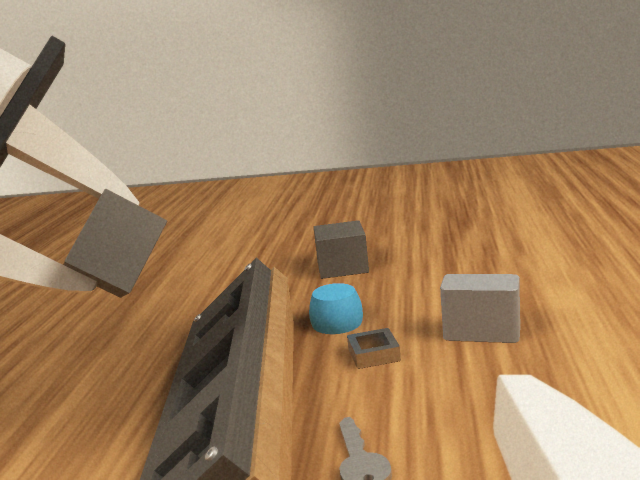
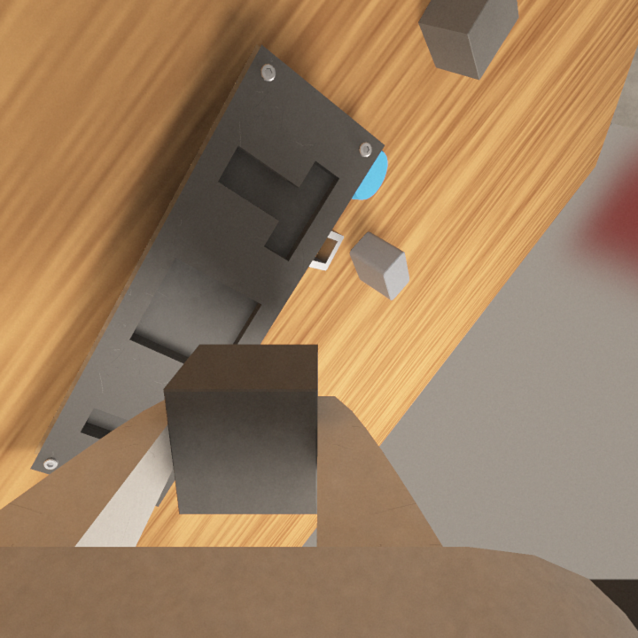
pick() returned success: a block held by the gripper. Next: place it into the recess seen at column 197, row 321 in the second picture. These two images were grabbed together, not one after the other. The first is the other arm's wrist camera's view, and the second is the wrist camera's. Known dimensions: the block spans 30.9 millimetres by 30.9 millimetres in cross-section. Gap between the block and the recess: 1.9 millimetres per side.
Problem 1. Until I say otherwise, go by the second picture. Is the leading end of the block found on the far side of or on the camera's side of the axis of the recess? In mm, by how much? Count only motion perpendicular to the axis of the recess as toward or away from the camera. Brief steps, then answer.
The second picture: leading end at [261, 397], recess at [197, 321]
The first picture: leading end at [143, 260], recess at [202, 372]
Let g be the gap along the axis, d the offset away from the second picture's camera, and s the offset to the right in the second picture
s ≈ 19.0 mm
In the second picture it looks 17.9 mm out along the axis: 0.34 g + 0.93 d - 0.17 s = 17.9
In the first picture it looks 46.1 mm out along the axis: 0.97 g - 0.24 d + 0.01 s = 46.1
Solving: g = 48.6 mm, d = 5.0 mm
=> 5.0 mm to the far side
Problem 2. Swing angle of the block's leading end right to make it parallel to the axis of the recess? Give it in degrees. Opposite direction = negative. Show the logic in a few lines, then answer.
Leading end at [261, 397]
20 mm back along its center line: [249, 439]
If it were straight, that would be at [269, 441]
The difference has a component of 20.5 px left
At about 4.47 px/mm, that's 20.5 / 4.47 = 4.6 mm
Its back end leans asin(4.6 / 20) = 13° that way, so its leading end points right
=> -13
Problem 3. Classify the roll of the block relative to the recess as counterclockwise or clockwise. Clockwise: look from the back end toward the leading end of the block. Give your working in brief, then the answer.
Across its leading end, its midline runs from [204, 397] to [317, 397]
Matched to the recess, that would run from [211, 368] to [309, 424]
So it's rolled about 33° counterclockwise
=> Counterclockwise
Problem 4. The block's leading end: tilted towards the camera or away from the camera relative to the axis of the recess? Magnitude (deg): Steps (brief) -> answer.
If it were straight, the block would be seen about 31° from end-on
It's seen about 29° from end-on
Its back end leans 31 - 29 = 2° towards the camera, so its leading end points away from the camera
=> 2 degrees away
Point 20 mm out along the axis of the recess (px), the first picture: [165, 342]
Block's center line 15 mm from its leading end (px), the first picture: [108, 243]
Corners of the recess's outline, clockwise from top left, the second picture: [175, 257], [262, 304], [216, 378], [129, 339]
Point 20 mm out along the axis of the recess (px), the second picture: [193, 342]
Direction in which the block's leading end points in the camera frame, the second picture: [0.00, -0.29, 0.96]
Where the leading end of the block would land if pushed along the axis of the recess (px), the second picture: [249, 333]
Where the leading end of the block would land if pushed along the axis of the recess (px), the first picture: [234, 336]
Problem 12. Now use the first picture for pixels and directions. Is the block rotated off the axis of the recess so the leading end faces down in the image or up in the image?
Up
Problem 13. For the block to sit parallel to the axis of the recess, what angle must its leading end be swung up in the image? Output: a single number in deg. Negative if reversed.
-13
